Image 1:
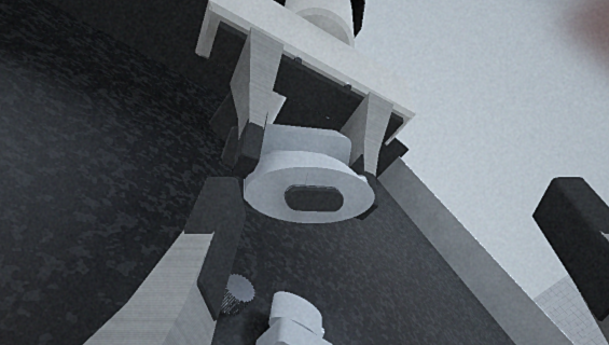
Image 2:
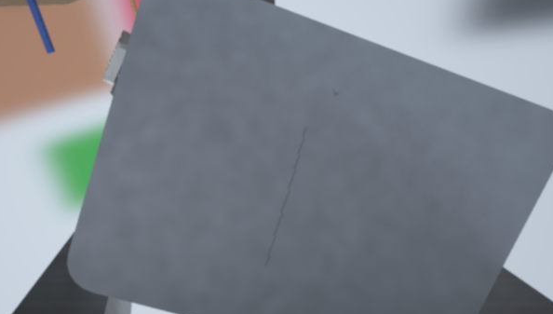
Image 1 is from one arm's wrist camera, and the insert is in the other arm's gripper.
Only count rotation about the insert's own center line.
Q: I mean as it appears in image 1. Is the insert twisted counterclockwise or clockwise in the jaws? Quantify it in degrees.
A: Counterclockwise, 18°
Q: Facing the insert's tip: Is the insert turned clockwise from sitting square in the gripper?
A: No
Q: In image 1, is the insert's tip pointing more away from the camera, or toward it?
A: Toward
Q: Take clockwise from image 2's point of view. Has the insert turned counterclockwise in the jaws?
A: No
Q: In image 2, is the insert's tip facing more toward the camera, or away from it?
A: Away
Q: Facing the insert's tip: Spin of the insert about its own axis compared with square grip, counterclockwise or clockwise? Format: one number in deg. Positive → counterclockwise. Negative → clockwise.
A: 18
